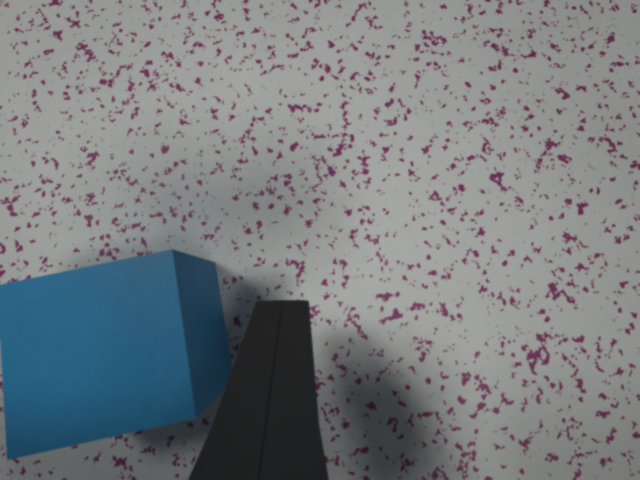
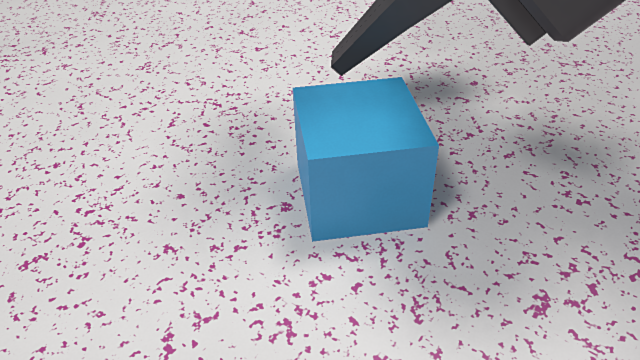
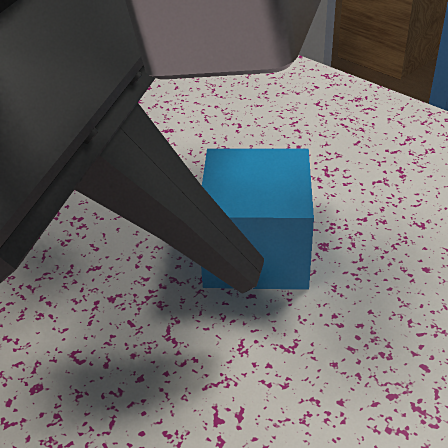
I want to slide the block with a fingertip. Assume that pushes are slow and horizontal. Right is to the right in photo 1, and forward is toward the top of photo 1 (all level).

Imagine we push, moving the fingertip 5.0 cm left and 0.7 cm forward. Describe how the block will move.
It slides, and turns counterclockwise by about 25° (seen from above).

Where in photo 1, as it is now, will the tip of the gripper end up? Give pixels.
(100, 279)
